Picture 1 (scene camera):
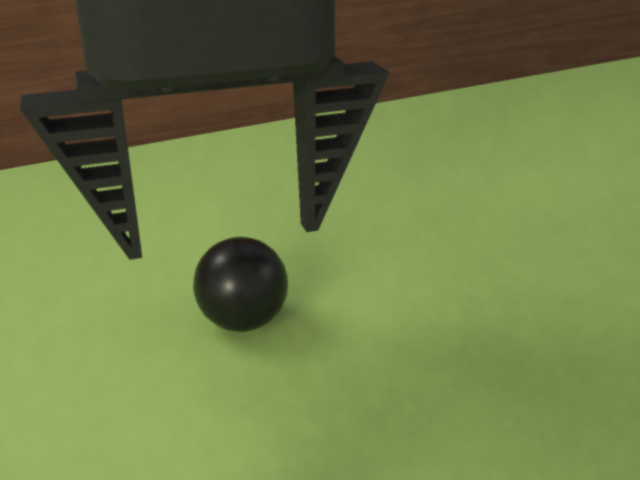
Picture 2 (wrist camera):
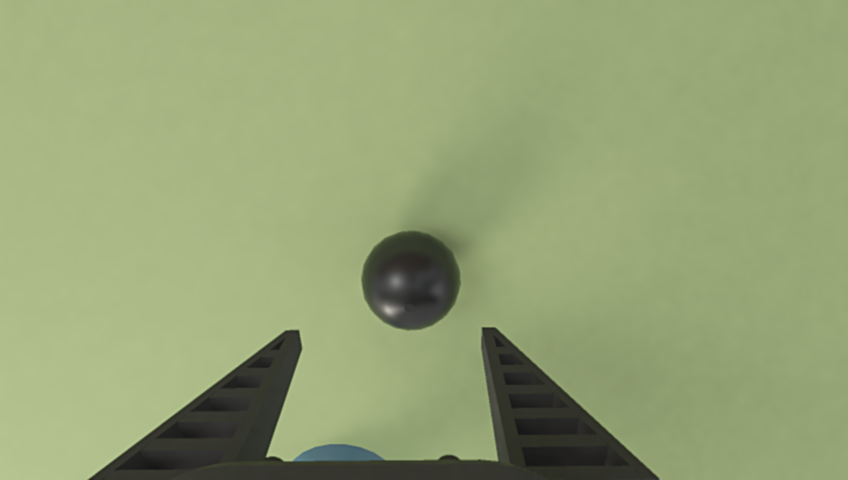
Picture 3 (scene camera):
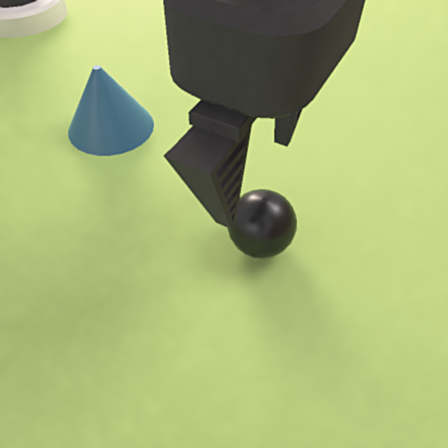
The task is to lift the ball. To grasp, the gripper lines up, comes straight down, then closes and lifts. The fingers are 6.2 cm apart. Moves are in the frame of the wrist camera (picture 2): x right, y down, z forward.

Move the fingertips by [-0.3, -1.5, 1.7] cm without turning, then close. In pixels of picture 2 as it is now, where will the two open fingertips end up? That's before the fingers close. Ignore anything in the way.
[303, 289] and [466, 286]

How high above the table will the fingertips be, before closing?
2.2 cm

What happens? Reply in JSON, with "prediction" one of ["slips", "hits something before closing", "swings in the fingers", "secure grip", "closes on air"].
{"prediction": "secure grip"}
